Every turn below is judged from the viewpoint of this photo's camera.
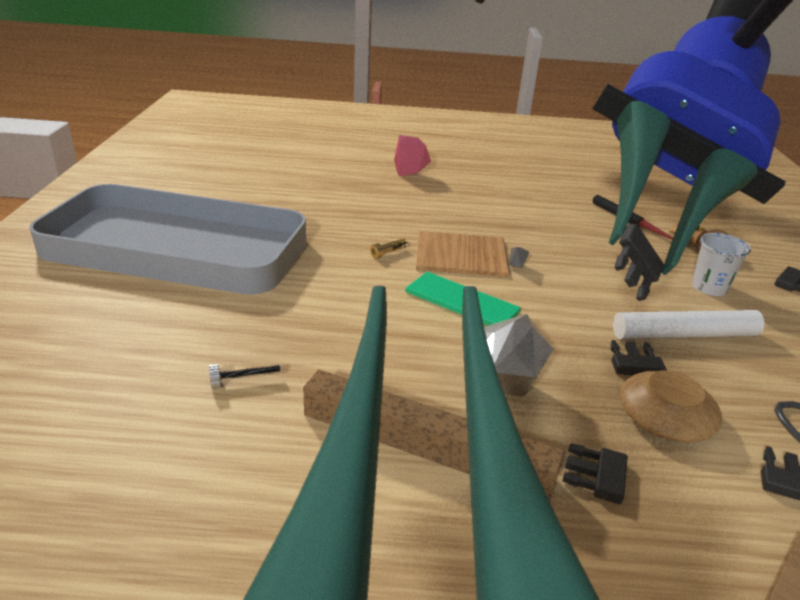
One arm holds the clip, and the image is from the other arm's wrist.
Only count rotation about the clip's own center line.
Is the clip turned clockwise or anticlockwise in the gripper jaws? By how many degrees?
Clockwise, 30°

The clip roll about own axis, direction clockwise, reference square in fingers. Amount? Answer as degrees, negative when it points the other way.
30
